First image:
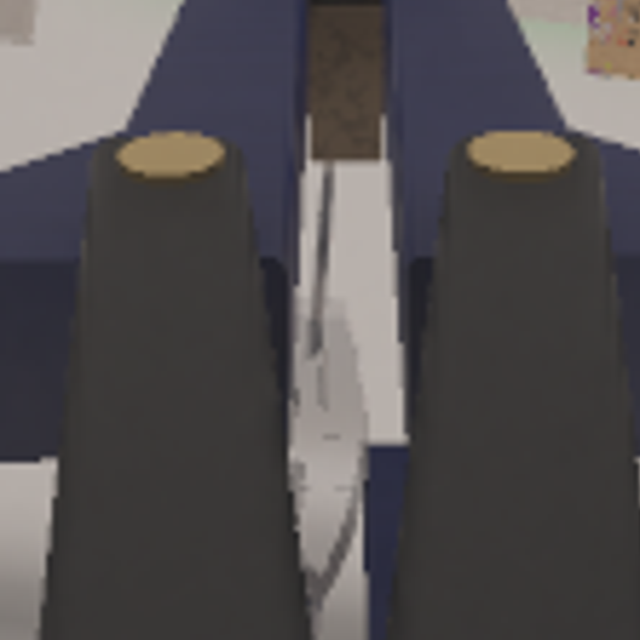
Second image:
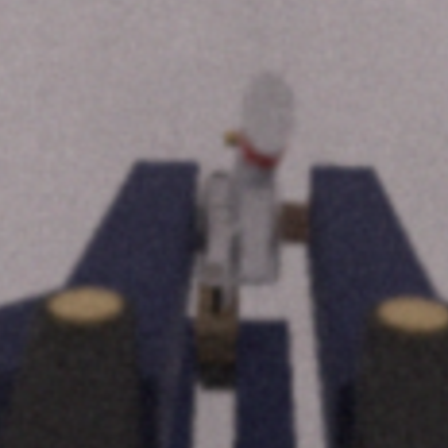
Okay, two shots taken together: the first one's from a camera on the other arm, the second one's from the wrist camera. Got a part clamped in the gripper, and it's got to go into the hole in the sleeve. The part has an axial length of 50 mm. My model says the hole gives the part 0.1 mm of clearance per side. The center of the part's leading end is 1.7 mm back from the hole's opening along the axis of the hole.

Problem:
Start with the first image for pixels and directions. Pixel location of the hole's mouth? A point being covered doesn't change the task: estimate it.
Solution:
(346, 144)
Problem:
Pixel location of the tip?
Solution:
(329, 167)
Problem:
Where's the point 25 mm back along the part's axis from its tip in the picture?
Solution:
(302, 498)
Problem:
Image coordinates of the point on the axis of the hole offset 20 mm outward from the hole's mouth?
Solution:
(347, 397)
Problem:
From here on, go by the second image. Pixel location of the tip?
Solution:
(226, 290)
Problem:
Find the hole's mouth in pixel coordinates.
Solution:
(216, 294)
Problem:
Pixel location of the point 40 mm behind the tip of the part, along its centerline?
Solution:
(257, 160)
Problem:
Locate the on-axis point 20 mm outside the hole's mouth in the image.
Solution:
(212, 219)
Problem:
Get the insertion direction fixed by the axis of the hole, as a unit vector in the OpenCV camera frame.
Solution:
[0.00, 0.48, 0.88]
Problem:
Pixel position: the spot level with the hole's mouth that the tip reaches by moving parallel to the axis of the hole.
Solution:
(226, 295)
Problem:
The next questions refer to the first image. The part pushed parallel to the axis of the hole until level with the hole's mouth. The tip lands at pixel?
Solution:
(328, 144)
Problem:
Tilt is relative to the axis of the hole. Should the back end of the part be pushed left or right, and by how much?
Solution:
Right, 5°
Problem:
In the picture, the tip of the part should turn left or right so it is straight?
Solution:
left
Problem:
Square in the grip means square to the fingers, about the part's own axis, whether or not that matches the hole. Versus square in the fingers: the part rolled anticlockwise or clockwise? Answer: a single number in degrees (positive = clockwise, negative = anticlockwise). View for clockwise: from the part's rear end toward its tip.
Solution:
0
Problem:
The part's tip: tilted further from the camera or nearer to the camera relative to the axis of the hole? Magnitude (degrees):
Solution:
Further, 7°
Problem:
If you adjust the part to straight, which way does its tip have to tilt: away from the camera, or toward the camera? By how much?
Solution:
Toward the camera, 7 degrees
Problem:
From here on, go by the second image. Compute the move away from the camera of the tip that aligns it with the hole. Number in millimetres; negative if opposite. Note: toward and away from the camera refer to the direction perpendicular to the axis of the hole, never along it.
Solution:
+0.2
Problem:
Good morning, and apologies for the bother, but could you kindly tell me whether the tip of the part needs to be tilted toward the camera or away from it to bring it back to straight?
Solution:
Toward
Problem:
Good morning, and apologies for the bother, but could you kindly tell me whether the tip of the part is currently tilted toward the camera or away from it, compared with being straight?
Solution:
Away
